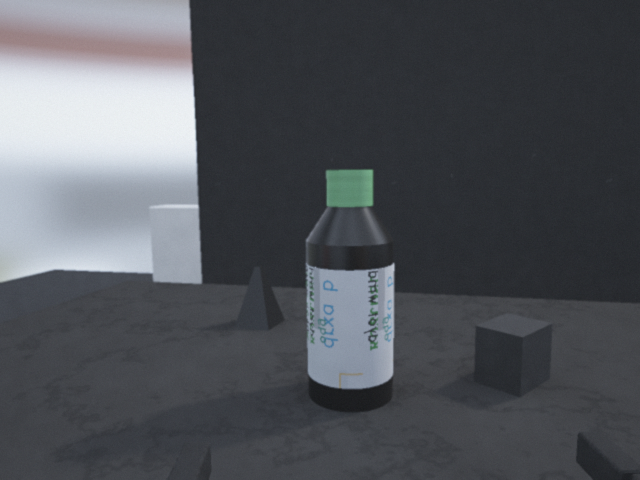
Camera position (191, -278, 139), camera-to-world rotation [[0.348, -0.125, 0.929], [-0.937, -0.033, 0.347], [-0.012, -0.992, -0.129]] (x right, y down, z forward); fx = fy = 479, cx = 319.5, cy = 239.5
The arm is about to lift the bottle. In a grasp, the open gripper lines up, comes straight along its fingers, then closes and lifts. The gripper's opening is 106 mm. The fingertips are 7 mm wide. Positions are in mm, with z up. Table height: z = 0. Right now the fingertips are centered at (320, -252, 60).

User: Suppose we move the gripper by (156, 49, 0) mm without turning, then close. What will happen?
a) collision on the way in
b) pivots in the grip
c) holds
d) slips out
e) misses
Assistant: c
